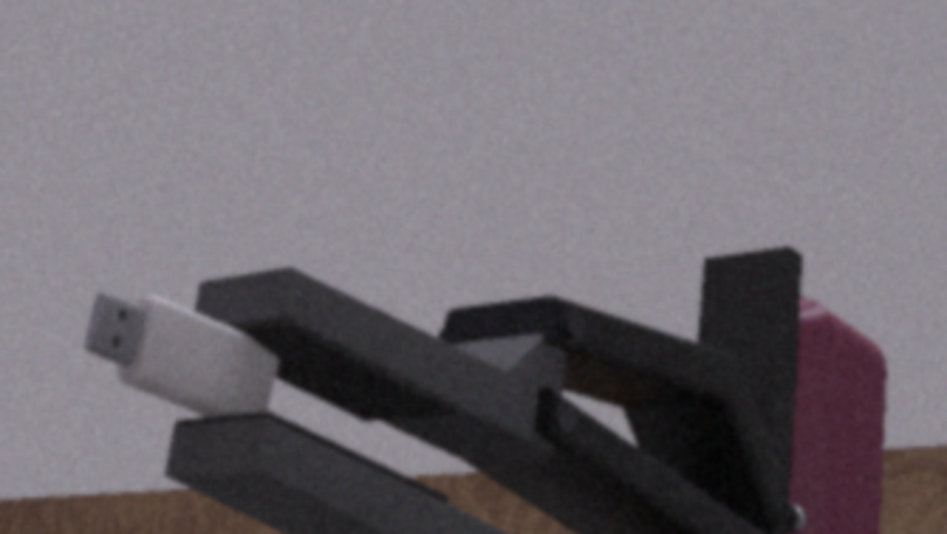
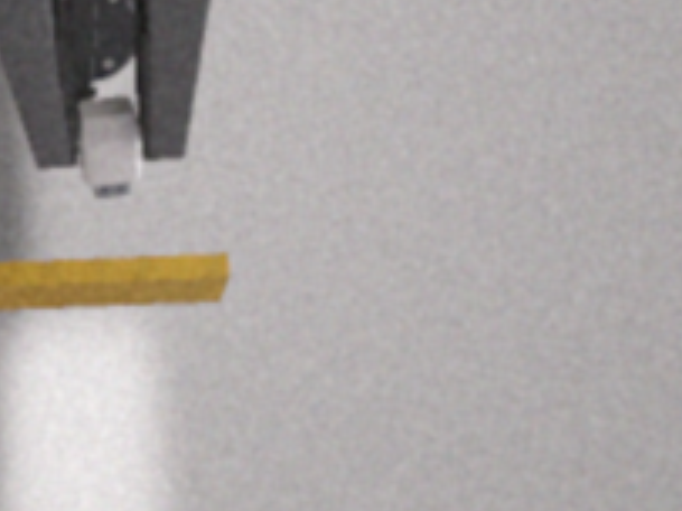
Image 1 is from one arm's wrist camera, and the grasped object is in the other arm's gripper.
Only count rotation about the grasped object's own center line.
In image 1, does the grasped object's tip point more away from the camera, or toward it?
Toward
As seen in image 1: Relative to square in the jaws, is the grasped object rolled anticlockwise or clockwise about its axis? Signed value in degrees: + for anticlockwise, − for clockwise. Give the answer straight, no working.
-4
